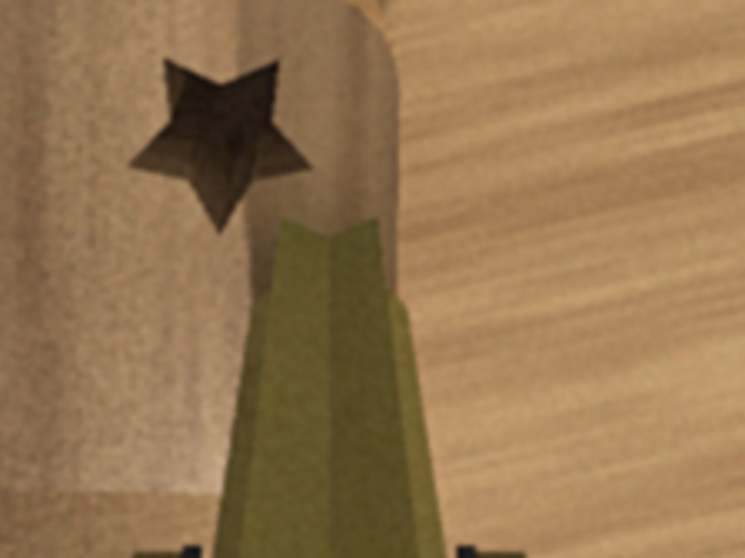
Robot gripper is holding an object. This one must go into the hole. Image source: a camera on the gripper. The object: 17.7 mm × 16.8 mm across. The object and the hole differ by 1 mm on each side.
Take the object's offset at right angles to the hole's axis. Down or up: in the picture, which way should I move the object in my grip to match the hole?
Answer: up
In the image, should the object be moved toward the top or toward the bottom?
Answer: Top
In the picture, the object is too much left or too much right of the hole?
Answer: Too much right
